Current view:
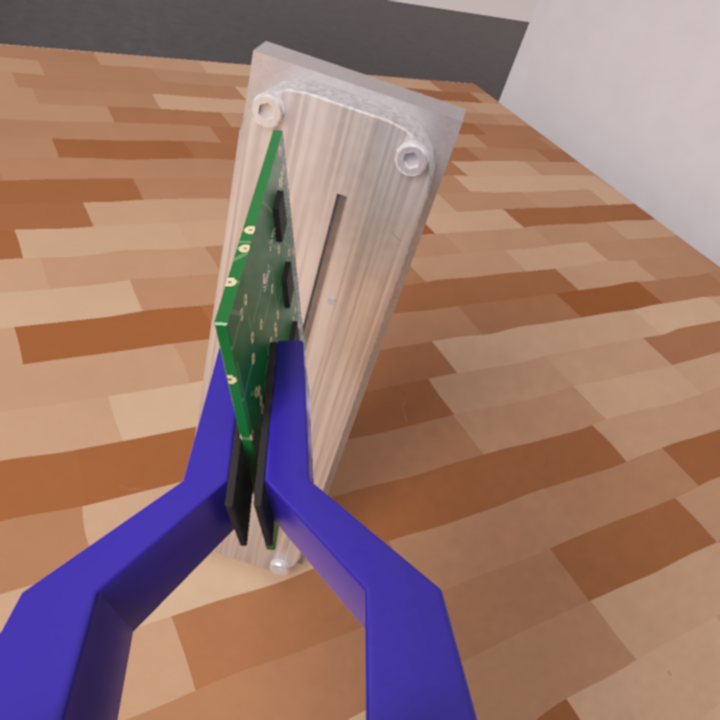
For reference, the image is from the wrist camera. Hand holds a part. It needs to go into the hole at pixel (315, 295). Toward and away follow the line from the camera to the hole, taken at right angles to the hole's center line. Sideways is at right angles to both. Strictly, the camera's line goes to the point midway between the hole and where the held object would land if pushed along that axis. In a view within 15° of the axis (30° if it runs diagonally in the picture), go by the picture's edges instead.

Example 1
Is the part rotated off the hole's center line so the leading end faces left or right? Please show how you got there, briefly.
Leading end at (292, 260)
30 mm back along its center line: (267, 378)
If it were straight, that would be at (237, 354)
The difference has a component of 37.2 px right
At about 6.41 px/mm, that's 37.2 / 6.41 = 5.8 mm
Its tail end leans asin(5.8 / 30) = 11° that way, so its leading end points left
So: left
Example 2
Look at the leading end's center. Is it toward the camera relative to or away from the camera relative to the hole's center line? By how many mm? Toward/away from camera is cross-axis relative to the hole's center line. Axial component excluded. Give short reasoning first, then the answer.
Leading end at (292, 260), hole at (315, 295)
Gap along the axis ≈ 24.1 mm
Pushed straight in, it lands at (323, 207)
Its miss has a component of 80.4 px toward the camera
Scale that way ≈ 3.71 px/mm
Offset = 80.4 / 3.71 = 21.7 mm
So: toward, 21.7 mm
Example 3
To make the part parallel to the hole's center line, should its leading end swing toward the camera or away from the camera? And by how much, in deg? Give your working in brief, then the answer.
If it were straight, the part would be seen about 34° from end-on
It's seen about 39° from end-on
Its tail end leans 39 - 34 = 5° away from the camera, so its leading end points toward the camera
So: away, 5 degrees
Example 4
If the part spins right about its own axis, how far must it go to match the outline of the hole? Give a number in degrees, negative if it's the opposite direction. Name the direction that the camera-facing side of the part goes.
+14
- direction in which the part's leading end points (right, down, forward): [0.06, -0.72, 0.69]
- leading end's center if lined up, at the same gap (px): (286, 354)
